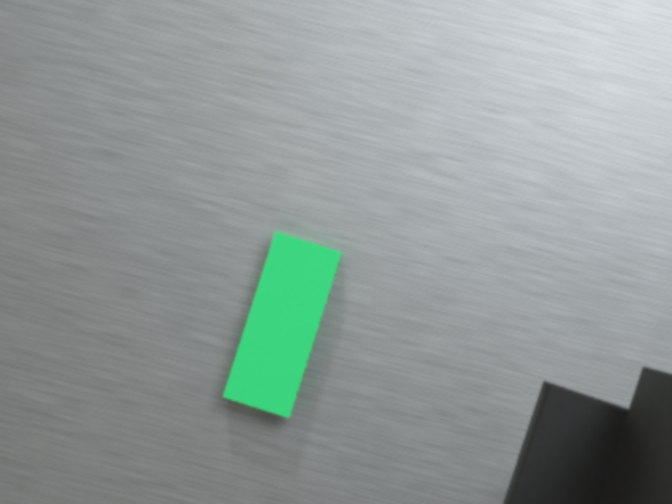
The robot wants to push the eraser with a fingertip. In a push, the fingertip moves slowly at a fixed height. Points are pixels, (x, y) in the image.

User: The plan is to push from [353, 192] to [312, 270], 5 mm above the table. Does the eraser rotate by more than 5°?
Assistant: No.
